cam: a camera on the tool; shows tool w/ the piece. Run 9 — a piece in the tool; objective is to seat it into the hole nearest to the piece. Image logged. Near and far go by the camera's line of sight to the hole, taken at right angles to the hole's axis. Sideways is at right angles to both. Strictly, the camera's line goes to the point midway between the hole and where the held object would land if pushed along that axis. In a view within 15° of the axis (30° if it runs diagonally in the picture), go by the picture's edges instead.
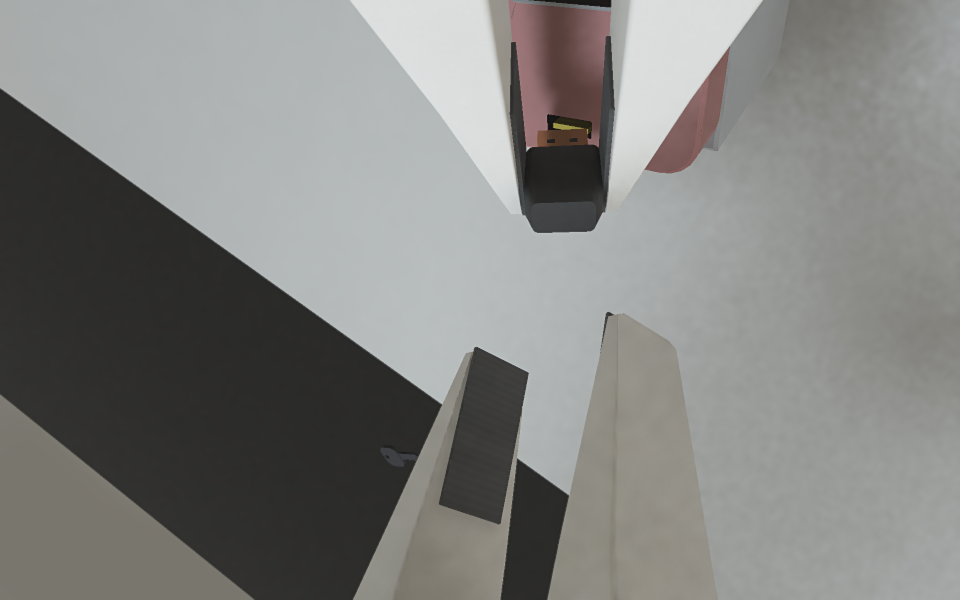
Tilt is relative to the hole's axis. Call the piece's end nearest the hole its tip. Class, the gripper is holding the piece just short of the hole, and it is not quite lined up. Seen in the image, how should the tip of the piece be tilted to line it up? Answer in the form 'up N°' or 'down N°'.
down 20.4°
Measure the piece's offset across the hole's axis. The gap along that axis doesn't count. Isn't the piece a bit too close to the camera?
Yes
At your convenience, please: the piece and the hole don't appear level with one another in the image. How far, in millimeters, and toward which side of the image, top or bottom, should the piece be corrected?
Toward the top, 0.7 mm
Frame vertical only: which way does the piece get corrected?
Toward the top
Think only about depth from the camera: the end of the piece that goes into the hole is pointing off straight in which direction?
Away from the camera
